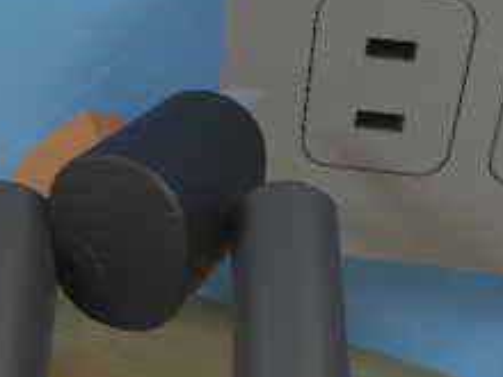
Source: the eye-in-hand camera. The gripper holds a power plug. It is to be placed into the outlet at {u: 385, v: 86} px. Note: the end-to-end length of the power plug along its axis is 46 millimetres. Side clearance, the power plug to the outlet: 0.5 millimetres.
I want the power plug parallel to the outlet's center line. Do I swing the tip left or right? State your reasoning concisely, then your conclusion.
Tip at (247, 132)
30 mm back along its center line: (170, 198)
If it were straight, that would be at (224, 226)
The difference has a component of 55.5 px left
At about 7.49 px/mm, that's 55.5 / 7.49 = 7.4 mm
Its back end leans asin(7.4 / 30) = 14° that way, so its tip points right
So: left
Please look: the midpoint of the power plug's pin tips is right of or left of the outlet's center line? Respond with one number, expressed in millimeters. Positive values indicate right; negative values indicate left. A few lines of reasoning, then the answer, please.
Tip at (247, 132), outlet at (385, 86)
Gap along the axis ≈ 12.0 mm
Pushed straight in, it lands at (254, 102)
Its miss has a component of 128.8 px left
Scale that way ≈ 5.97 px/mm
Offset = 128.8 / 5.97 = 21.6 mm
So: -21.6
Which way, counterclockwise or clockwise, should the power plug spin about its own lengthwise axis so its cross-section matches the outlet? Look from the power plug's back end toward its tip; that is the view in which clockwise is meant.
clockwise
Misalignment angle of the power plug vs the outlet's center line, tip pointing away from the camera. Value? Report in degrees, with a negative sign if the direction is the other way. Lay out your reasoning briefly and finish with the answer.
Tip at (247, 132)
30 mm back along its center line: (170, 198)
If it were straight, that would be at (224, 226)
The difference has a component of 18.5 px towards the camera
At about 6.55 px/mm, that's 18.5 / 6.55 = 2.8 mm
Its back end leans asin(2.8 / 30) = 5° that way, so its tip points away from the camera
So: 5
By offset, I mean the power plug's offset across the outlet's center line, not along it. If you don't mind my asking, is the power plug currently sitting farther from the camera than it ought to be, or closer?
farther
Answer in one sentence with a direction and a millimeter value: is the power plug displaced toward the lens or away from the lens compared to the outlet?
It is displaced 4.7 mm away from the lens.
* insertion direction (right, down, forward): [0.13, -0.53, 0.84]
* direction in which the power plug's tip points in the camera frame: [0.36, -0.41, 0.84]
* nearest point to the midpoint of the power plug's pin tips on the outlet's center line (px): (387, 115)
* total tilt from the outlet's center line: 15°
